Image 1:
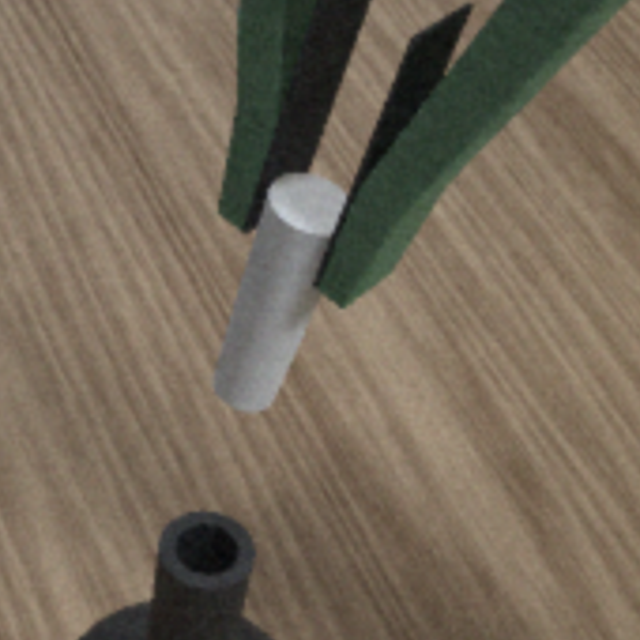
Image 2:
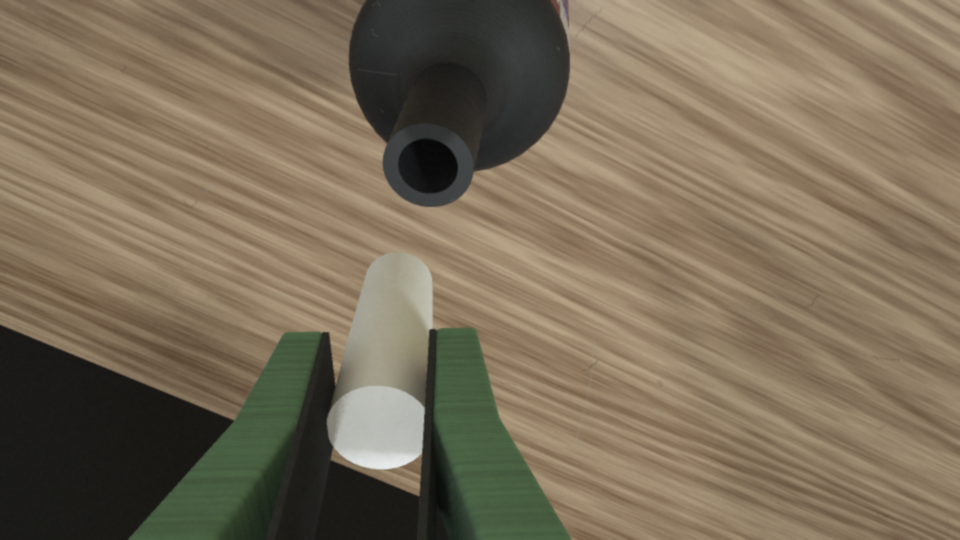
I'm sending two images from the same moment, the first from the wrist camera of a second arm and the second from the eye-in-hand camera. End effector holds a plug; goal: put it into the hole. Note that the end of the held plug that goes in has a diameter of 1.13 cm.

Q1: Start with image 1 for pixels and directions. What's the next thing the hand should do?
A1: Swing the plug's tail end 8 degrees to the left, pivoting on its tip. Move the plug 1.3 mm to the left. Then guide it straight in.
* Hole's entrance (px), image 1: [206, 549]
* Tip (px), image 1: [243, 387]
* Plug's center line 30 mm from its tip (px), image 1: [301, 232]
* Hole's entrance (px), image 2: [427, 166]
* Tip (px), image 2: [398, 282]
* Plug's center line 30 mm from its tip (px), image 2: [382, 402]
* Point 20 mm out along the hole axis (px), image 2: [412, 216]
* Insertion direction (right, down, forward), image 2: [0.09, -0.53, 0.84]
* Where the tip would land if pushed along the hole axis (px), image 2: [433, 164]
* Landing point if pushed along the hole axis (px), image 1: [213, 551]
